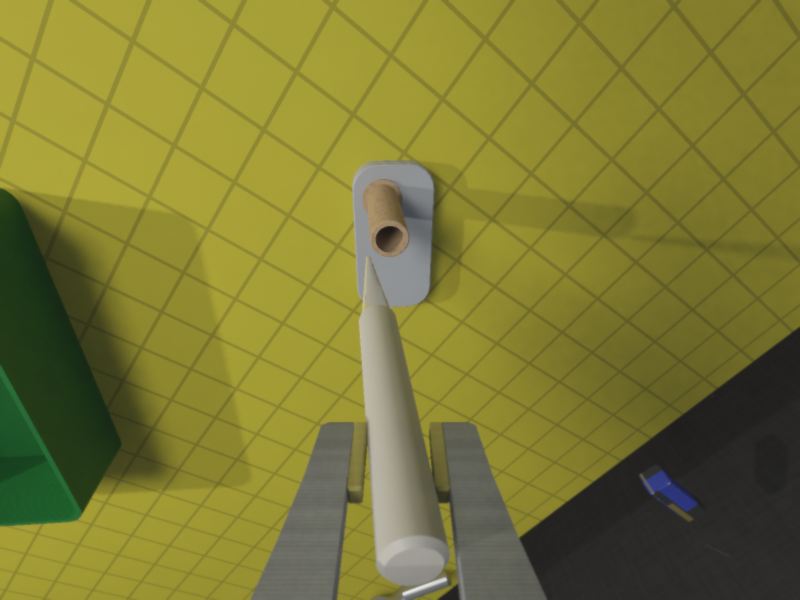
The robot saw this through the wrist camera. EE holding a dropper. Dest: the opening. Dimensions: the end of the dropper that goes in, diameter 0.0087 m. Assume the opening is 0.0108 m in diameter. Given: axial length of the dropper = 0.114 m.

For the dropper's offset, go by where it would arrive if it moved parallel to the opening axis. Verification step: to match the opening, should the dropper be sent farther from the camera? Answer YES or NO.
NO
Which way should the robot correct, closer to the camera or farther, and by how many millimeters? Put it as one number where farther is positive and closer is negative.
-3 mm
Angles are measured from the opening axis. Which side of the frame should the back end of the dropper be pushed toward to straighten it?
Left
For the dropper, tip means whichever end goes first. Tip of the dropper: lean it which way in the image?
Right
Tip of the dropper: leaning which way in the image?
Left
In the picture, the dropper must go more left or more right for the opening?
More right
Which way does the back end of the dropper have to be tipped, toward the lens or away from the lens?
Away from the lens
